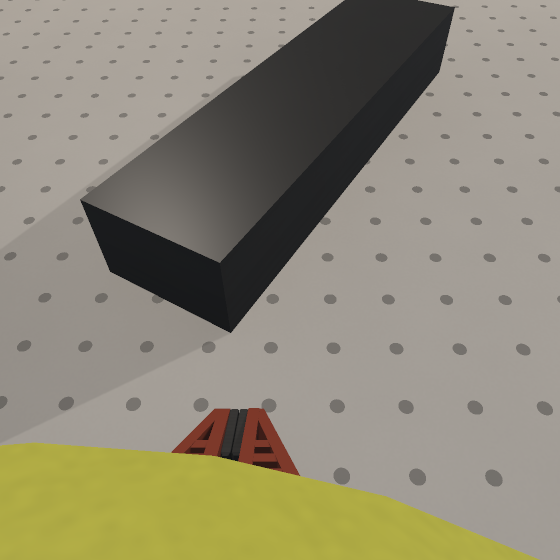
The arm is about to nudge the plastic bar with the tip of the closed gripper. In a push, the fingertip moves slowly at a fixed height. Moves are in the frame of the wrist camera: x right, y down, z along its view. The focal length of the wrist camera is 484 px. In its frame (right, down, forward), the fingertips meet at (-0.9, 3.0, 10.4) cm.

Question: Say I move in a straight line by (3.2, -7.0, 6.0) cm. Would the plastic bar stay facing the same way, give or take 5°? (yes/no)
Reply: yes
